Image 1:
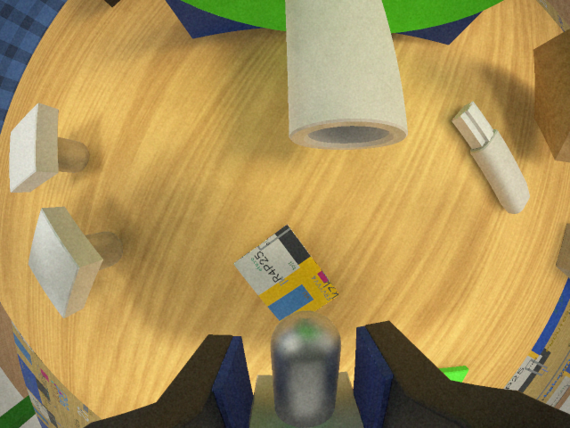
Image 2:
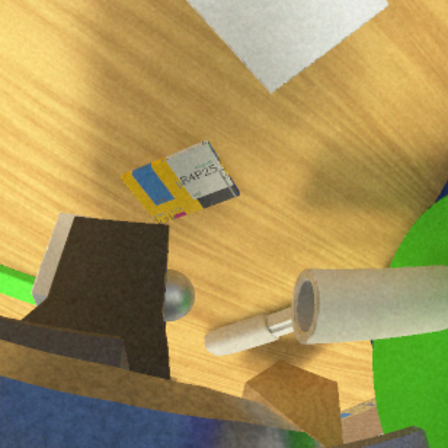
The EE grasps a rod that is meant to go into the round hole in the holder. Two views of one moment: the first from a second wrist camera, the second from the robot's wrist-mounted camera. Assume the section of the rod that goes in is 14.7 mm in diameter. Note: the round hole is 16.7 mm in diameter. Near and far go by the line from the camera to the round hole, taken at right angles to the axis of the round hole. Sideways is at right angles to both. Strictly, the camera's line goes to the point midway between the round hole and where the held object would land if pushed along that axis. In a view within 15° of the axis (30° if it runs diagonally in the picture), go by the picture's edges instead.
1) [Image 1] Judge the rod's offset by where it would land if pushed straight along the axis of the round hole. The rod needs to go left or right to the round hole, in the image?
Right
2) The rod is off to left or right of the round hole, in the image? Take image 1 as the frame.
Left
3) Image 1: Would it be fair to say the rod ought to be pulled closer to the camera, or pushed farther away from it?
pushed
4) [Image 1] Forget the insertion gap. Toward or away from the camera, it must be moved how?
Away from the camera
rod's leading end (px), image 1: (305, 315)
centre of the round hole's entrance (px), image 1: (348, 138)
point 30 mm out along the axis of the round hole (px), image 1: (349, 284)
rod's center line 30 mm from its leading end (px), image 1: (304, 412)
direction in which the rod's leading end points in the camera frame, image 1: [-0.03, -1.00, -0.07]
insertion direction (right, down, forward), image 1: [-0.02, -1.00, -0.07]
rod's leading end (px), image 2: (194, 297)
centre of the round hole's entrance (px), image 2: (303, 306)
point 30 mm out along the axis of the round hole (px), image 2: (206, 302)
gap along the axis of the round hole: 34.6 mm
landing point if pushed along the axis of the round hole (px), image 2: (316, 302)
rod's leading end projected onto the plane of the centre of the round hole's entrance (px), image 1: (303, 132)
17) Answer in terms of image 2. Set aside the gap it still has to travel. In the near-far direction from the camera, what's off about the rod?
It's too near the camera.
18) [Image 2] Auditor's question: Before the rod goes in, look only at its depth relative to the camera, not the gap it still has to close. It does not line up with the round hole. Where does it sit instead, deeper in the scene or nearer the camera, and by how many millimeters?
Nearer the camera, 10.4 mm
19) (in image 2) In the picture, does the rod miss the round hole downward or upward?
It misses upward in the picture.
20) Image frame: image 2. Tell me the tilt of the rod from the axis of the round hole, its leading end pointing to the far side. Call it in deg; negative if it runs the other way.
0
